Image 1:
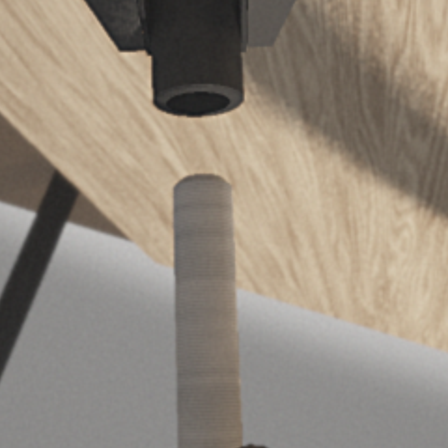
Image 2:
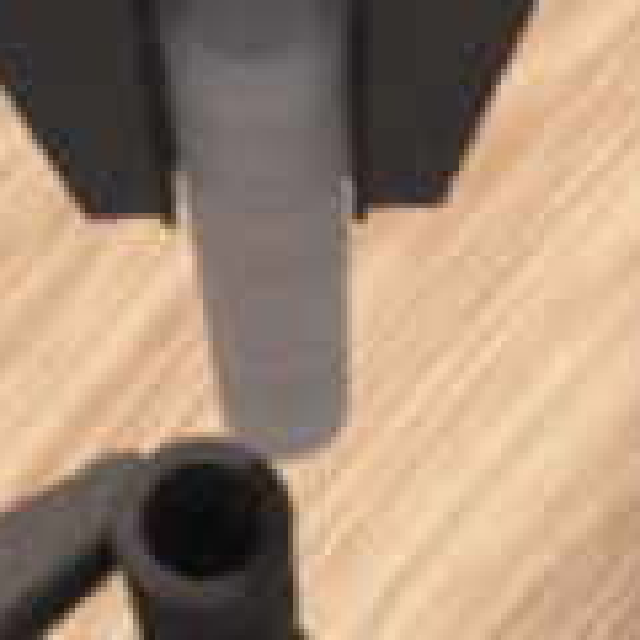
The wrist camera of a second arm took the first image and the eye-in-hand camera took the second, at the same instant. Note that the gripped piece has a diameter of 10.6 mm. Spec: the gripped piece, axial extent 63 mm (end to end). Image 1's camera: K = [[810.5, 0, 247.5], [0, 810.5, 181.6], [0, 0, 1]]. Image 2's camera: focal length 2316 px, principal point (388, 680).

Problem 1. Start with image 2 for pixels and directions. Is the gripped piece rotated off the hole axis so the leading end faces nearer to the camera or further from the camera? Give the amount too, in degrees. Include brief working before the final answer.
Leading end at (285, 405)
50 mm back along its center line: (260, 109)
If it were straight, that would be at (273, 91)
The difference has a component of 17.6 px nearer to the camera
At about 15.0 px/mm, that's 17.6 / 15.0 = 1.2 mm
Its tail end leans asin(1.2 / 50) = 1° that way, so its leading end points further from the camera
So: 1° further

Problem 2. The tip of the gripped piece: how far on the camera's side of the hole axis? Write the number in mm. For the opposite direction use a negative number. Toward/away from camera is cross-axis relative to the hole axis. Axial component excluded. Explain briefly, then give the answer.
Image 2: leading end at (285, 405), hole at (203, 520)
Image 1: leading end at (202, 179), hole at (198, 103)
Let g be the gap along the axis, d the offset away from image 2's camera, and s the offset to the right in image 2
s ≈ 7.6 mm
In image 2 it looks 8.2 mm out along the axis: 0.33 g + 0.94 d - 0.05 s = 8.2
In image 1 it looks 13.4 mm out along the axis: 0.94 g + 0.19 d + 0.28 s = 13.4
Solving: g = 10.9 mm, d = 5.3 mm
So: -5.3

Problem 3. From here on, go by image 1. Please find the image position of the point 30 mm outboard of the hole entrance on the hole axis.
(205, 279)

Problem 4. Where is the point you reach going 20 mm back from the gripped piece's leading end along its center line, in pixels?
(205, 291)

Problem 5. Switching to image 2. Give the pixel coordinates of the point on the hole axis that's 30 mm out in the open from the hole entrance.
(183, 382)

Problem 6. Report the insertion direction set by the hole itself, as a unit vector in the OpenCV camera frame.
[-0.03, 0.26, 0.96]

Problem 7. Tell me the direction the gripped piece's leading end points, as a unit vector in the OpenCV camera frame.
[-0.01, 0.24, 0.97]

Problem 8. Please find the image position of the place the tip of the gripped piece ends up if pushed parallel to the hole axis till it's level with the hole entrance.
(286, 454)

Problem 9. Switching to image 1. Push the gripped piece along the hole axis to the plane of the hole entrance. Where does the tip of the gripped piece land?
(199, 120)
